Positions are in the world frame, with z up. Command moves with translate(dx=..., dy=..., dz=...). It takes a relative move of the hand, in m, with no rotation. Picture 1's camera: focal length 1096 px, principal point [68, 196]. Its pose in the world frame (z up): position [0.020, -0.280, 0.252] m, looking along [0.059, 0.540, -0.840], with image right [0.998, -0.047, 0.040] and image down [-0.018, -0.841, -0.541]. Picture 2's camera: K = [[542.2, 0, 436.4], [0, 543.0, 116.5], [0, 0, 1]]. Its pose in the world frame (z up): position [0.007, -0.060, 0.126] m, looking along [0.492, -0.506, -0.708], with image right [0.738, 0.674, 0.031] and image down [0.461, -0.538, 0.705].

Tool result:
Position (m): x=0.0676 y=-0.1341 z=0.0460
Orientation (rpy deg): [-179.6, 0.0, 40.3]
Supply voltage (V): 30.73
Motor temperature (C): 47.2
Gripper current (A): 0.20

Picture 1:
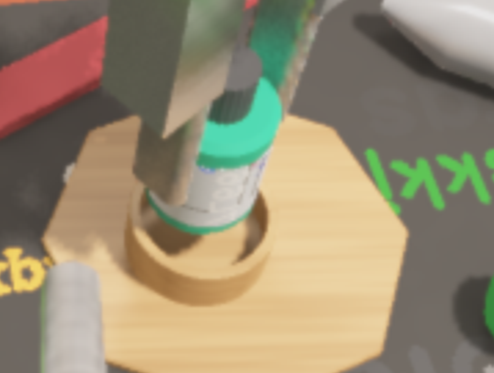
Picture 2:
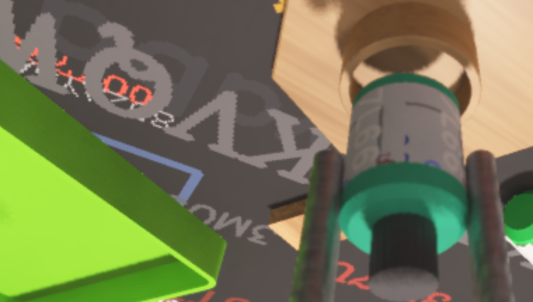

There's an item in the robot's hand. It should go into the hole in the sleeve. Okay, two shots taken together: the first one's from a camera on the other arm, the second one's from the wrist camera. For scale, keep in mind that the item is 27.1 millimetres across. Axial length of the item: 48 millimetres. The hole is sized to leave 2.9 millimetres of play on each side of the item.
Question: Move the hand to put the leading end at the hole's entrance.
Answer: translate(dx=0.0024, dy=-0.0011, dz=-0.0079)
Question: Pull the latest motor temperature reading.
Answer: 47.2 C
